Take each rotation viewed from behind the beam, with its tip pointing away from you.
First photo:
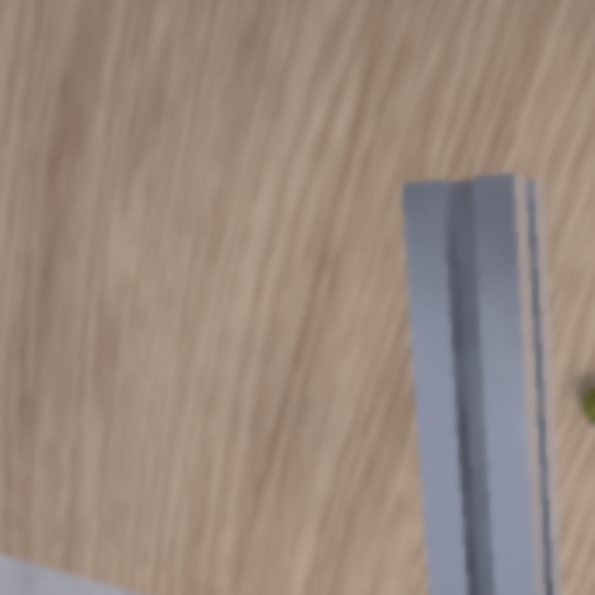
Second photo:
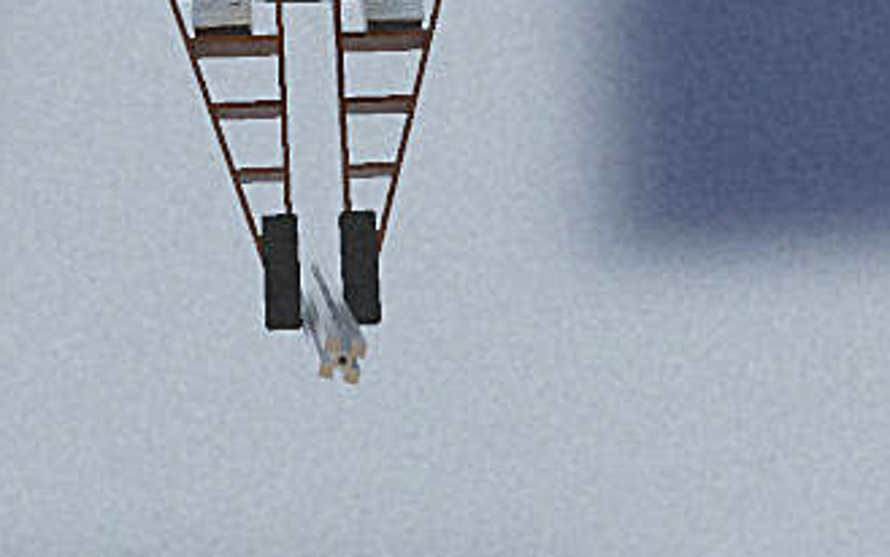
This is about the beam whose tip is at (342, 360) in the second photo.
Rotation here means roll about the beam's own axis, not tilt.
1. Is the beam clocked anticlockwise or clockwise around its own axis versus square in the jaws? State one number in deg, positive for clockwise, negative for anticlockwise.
-16
